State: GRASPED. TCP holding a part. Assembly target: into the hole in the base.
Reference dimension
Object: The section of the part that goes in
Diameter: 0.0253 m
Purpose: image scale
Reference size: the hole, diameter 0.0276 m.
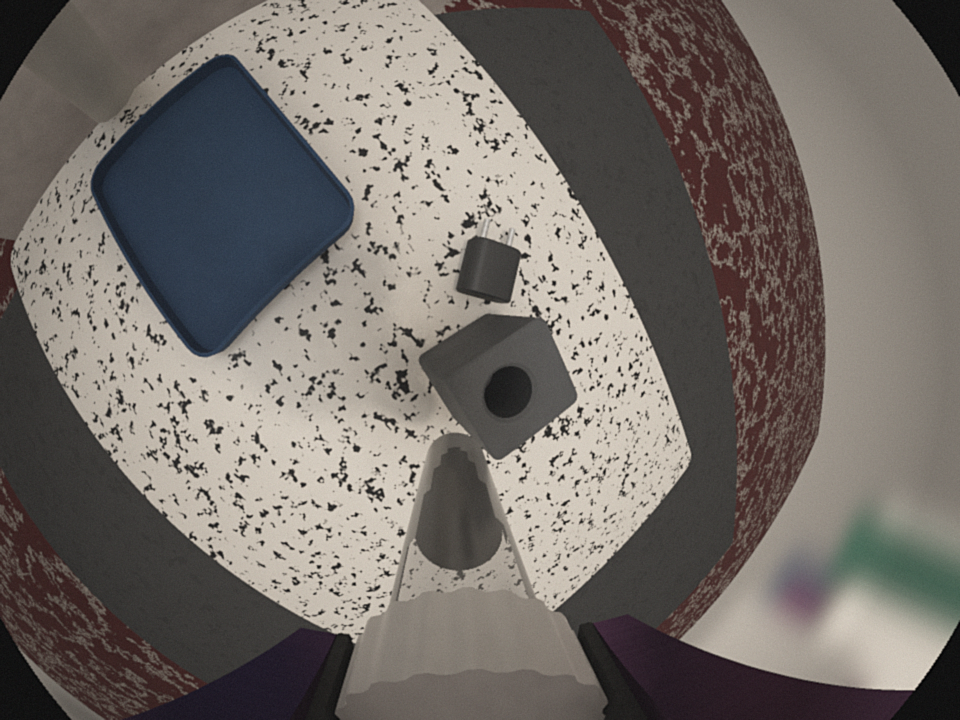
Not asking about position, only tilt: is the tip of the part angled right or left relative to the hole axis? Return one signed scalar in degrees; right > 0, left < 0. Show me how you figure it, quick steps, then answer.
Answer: Tip at (455, 460)
50 mm back along its center line: (457, 508)
If it were straight, that would be at (505, 524)
The difference has a component of 45.7 px left
At about 3.17 px/mm, that's 45.7 / 3.17 = 14.4 mm
Its tail end leans asin(14.4 / 50) = 17° that way, so its tip points right
Final answer: 17
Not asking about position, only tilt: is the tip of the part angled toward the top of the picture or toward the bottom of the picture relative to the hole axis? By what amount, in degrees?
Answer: 10° down
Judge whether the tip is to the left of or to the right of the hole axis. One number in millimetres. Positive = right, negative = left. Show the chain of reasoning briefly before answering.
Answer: Tip at (455, 460), hole at (510, 393)
Gap along the axis ≈ 20.4 mm
Pushed straight in, it lands at (442, 442)
Its miss has a component of 69.2 px left
Scale that way ≈ 1.91 px/mm
Offset = 69.2 / 1.91 = 36.2 mm
Final answer: -36.2
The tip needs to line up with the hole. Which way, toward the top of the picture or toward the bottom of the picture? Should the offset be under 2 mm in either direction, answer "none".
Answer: Up
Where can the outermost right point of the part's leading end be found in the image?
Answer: (481, 458)
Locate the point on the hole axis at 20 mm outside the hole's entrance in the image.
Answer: (530, 403)
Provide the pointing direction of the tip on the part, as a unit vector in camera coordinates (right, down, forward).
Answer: [-0.08, 0.01, 1.00]
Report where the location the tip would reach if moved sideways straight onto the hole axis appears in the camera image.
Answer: (530, 404)
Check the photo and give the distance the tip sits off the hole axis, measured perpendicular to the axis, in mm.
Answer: 42.1
